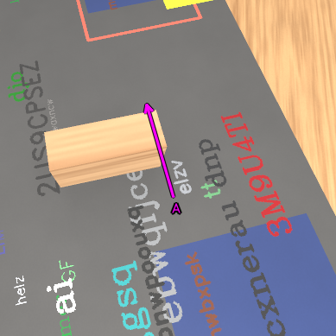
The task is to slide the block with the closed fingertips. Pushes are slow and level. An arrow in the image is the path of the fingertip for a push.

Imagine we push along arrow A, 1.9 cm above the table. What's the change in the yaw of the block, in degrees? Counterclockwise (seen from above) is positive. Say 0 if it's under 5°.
55
